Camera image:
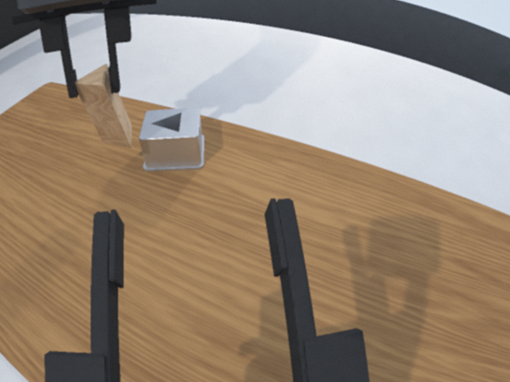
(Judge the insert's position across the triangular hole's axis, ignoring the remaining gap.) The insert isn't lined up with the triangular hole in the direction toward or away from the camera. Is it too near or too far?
Too near
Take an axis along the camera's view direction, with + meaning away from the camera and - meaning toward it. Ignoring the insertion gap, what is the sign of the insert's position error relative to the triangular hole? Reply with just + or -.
-
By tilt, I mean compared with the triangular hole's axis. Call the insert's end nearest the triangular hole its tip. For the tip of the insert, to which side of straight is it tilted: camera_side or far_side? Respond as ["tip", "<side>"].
["tip", "far_side"]
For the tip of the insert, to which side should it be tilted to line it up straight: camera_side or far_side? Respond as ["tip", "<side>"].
["tip", "camera_side"]
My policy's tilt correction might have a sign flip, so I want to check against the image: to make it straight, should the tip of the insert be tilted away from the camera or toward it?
The tip should be tilted toward the camera.
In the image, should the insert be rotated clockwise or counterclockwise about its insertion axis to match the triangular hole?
clockwise
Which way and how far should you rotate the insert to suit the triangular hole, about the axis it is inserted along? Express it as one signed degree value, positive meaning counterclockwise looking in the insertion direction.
-9°
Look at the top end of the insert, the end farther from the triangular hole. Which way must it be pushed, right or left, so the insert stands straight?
Right
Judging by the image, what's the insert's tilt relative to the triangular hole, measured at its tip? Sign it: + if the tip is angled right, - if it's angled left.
7°
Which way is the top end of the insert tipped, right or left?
It's tipped left.
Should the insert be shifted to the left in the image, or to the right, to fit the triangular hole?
It should be shifted to the right.
